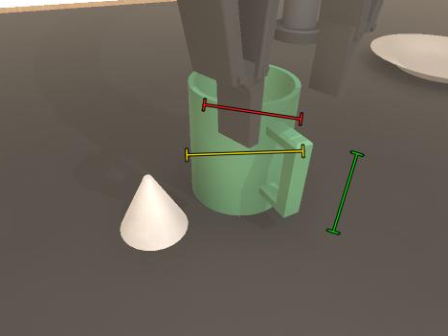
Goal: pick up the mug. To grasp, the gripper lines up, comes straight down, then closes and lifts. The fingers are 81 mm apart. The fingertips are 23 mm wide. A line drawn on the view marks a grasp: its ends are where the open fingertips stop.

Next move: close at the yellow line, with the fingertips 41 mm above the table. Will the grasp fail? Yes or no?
No
